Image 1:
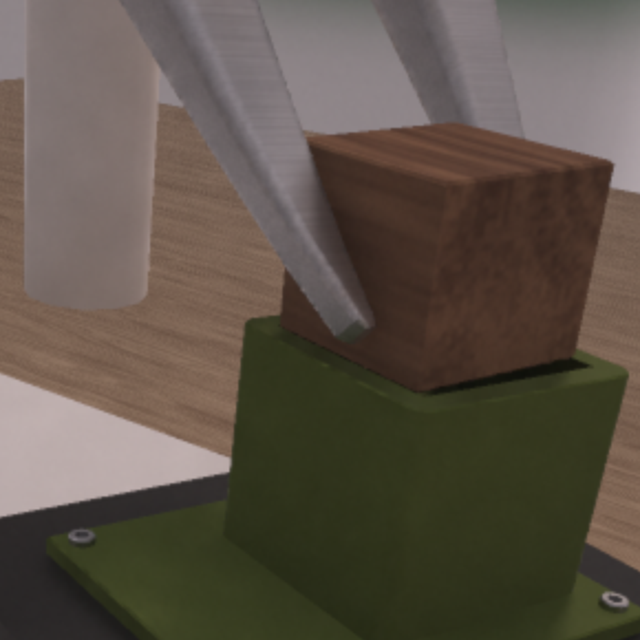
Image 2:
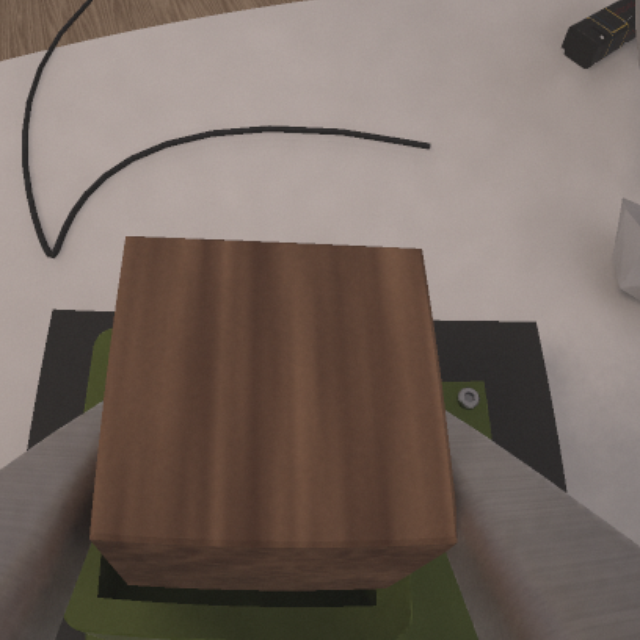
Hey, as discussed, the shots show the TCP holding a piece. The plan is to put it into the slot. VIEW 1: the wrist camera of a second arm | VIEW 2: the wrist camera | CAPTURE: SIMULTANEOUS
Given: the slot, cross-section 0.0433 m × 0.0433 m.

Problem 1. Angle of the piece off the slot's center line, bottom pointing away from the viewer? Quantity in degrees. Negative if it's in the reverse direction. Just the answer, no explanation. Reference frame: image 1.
2

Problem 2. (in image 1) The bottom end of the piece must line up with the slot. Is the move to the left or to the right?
right

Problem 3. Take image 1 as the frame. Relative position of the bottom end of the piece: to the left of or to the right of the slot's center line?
left

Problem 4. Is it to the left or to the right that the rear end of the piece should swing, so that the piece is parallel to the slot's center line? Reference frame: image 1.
right

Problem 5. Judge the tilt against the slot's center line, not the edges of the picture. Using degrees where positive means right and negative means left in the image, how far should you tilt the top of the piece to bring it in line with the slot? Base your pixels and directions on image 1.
2°

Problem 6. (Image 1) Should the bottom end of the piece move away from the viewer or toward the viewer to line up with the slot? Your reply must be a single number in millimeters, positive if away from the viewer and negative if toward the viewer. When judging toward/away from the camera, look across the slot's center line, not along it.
3
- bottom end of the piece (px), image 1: (423, 343)
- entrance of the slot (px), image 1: (432, 345)
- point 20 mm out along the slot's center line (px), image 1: (450, 242)
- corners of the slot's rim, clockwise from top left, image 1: (277, 324), (438, 303), (594, 366), (423, 397)
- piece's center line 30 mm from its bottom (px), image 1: (446, 184)
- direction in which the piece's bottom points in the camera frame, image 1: [-0.03, 0.86, 0.51]
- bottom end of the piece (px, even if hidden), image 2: (258, 471)
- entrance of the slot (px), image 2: (240, 475)
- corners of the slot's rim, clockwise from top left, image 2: (123, 354), (365, 361), (376, 605), (97, 597)
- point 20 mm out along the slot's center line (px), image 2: (239, 433)
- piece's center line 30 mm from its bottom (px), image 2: (273, 398)
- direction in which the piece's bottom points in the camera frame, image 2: [-0.07, 0.56, 0.82]
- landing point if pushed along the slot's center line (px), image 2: (258, 472)
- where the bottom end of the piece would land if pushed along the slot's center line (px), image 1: (422, 347)
